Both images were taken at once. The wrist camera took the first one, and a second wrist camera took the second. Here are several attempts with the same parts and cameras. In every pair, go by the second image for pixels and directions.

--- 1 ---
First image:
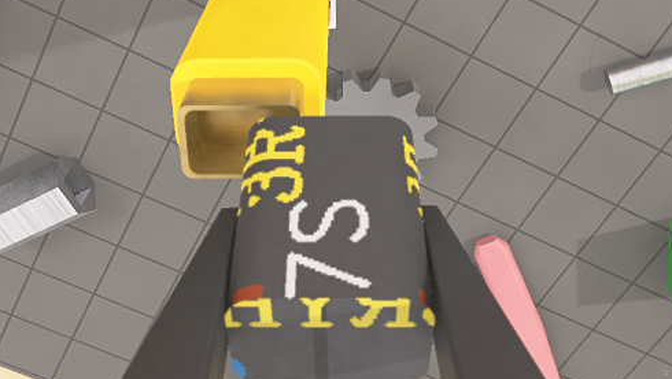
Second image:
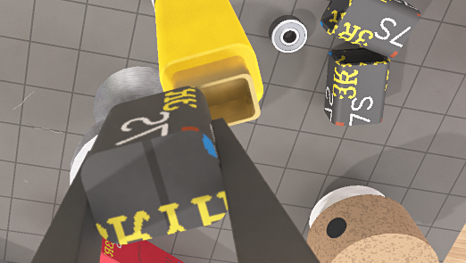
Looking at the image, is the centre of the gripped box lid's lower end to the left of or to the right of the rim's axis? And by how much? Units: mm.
14 mm left

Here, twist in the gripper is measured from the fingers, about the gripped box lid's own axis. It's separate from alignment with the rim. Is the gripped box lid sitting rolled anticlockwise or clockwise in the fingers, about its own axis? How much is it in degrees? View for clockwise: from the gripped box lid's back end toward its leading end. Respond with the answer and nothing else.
0 degrees

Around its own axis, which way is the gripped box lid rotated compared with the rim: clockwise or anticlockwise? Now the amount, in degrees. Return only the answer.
0 degrees

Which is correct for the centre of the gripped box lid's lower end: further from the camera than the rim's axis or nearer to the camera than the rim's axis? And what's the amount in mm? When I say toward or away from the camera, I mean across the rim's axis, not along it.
1 mm further

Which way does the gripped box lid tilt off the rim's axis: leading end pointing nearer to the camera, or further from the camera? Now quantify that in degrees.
14 degrees further

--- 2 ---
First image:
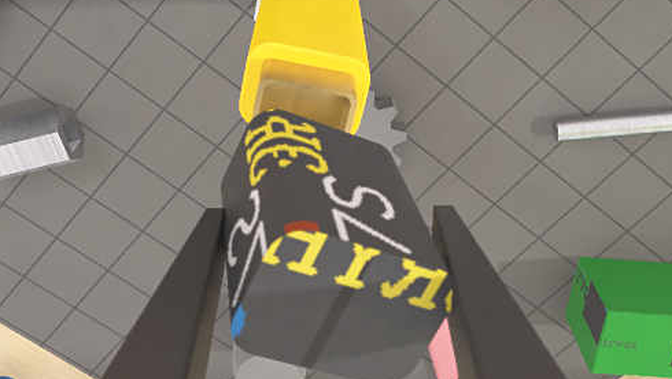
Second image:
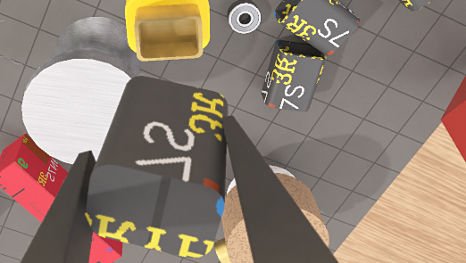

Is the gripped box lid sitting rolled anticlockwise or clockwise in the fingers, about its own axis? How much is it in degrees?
26 degrees clockwise

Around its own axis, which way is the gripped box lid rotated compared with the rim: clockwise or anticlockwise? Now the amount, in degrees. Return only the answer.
13 degrees clockwise

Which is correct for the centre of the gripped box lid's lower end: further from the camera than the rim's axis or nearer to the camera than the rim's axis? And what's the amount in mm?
5 mm further

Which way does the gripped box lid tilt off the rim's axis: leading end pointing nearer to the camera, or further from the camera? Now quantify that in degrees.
1 degree nearer

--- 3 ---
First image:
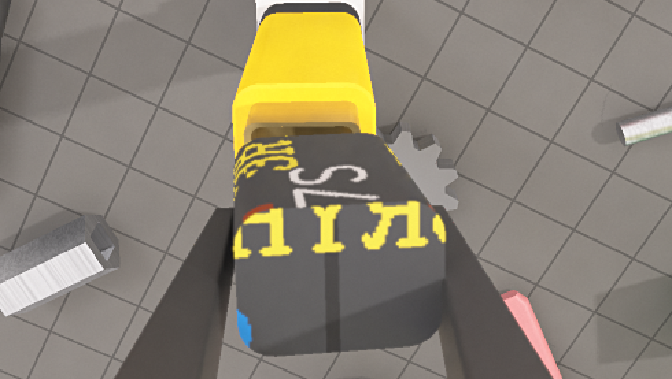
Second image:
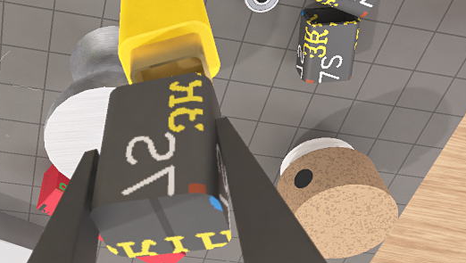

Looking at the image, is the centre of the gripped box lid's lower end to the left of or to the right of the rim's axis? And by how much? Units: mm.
2 mm left

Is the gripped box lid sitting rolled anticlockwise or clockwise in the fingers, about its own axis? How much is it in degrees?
0 degrees

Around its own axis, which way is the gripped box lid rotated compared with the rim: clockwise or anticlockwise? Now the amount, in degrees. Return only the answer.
0 degrees

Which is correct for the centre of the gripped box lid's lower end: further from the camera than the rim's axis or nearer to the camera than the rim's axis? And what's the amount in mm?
1 mm nearer

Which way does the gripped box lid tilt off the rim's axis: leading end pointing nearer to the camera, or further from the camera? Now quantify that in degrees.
8 degrees nearer
